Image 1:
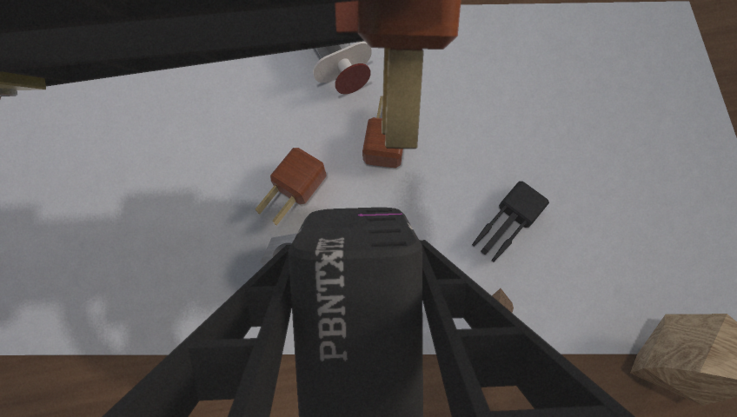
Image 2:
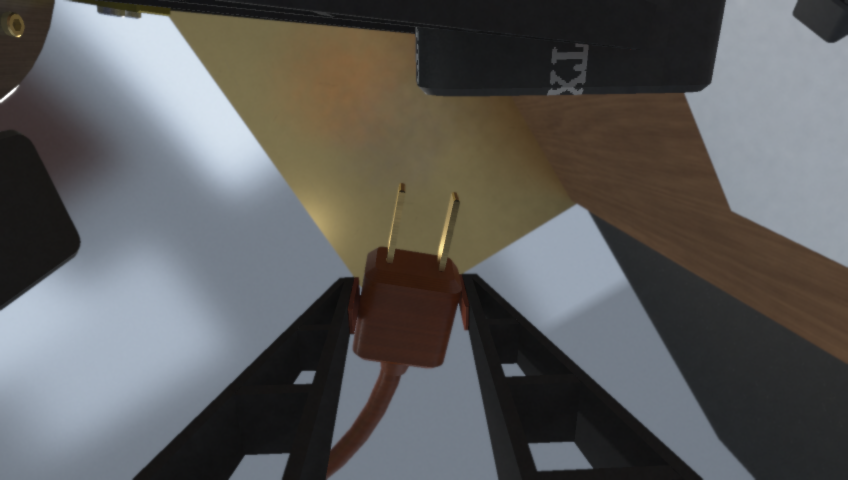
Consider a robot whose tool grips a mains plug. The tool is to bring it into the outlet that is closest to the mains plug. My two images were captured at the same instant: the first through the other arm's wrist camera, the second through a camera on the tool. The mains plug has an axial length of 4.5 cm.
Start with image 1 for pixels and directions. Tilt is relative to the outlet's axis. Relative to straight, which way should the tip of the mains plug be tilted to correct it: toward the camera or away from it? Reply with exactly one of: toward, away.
toward

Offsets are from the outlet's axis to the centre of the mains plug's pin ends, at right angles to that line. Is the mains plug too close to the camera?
Yes.

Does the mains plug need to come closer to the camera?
No.

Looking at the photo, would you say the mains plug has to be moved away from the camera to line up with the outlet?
Yes

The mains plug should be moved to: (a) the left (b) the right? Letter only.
a

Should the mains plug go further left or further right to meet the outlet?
left

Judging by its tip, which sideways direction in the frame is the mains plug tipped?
Left
